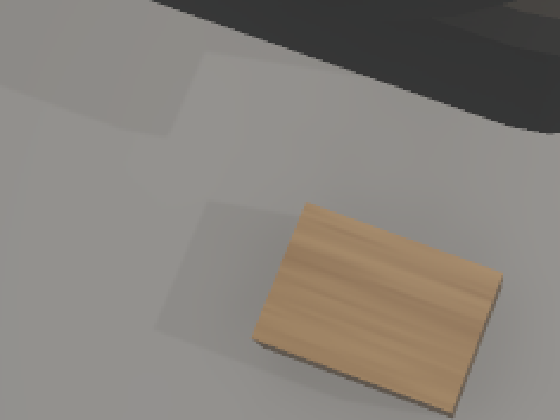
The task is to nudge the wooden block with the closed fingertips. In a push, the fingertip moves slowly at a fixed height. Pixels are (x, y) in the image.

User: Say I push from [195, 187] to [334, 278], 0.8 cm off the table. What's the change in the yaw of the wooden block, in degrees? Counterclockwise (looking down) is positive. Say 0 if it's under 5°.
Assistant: 0
